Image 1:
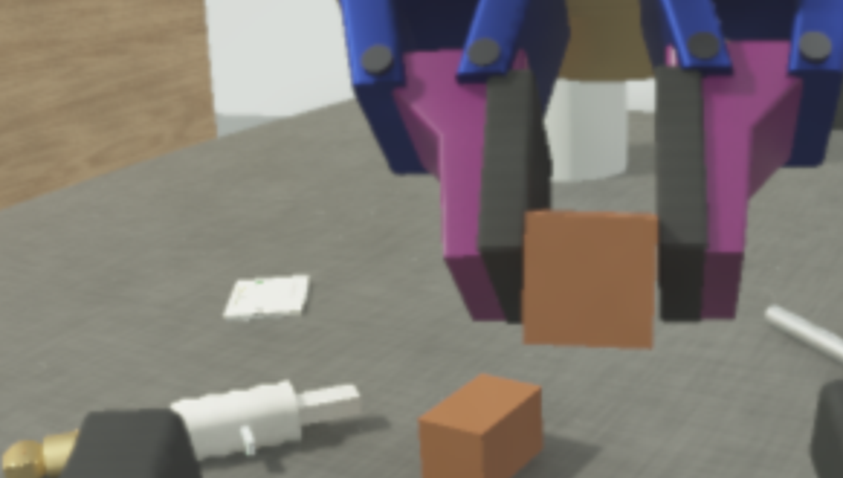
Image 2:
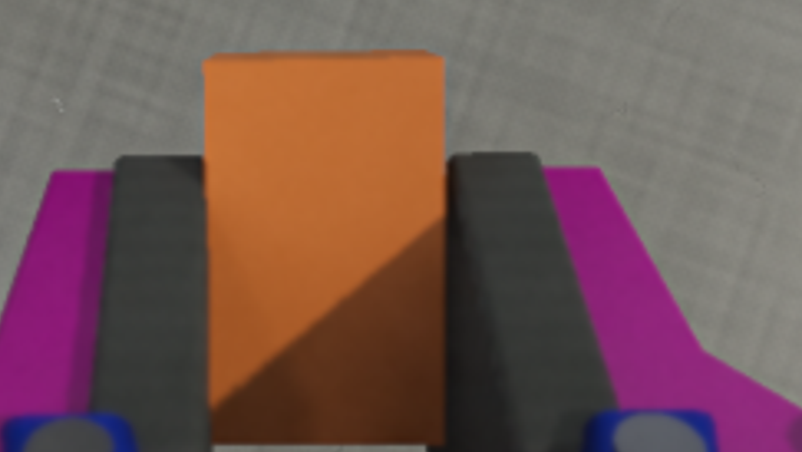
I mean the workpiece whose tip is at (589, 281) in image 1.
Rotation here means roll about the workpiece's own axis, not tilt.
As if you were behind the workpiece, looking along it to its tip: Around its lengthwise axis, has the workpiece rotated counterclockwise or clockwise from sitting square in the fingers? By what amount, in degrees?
3 degrees counterclockwise

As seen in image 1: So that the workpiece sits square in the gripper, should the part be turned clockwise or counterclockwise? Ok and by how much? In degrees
3 degrees counterclockwise

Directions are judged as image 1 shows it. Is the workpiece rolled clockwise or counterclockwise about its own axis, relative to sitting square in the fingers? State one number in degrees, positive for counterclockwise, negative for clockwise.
-3

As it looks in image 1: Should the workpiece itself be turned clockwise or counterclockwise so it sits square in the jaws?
Counterclockwise
